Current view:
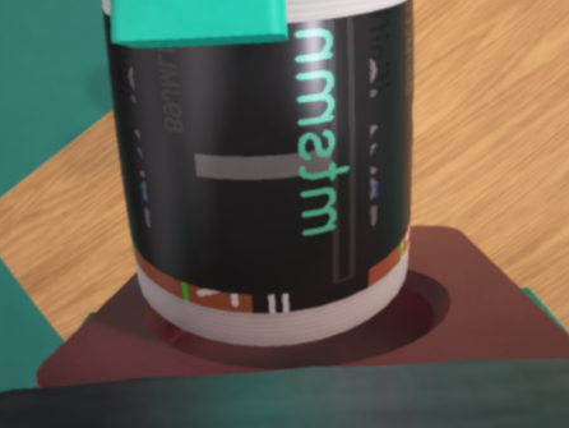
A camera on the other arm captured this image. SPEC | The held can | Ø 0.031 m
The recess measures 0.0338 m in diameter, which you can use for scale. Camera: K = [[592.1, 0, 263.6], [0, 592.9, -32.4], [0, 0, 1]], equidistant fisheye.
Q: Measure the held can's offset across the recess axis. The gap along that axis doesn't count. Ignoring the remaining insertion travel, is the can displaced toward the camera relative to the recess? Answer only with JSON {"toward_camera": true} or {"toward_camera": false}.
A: {"toward_camera": true}
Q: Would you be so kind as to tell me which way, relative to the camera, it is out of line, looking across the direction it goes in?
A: Toward the camera
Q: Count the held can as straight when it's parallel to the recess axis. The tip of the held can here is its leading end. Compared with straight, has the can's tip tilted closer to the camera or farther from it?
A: Farther from the camera.
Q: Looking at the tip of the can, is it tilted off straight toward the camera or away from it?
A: Away
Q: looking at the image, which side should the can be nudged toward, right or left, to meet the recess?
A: right
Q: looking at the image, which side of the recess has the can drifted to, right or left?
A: left
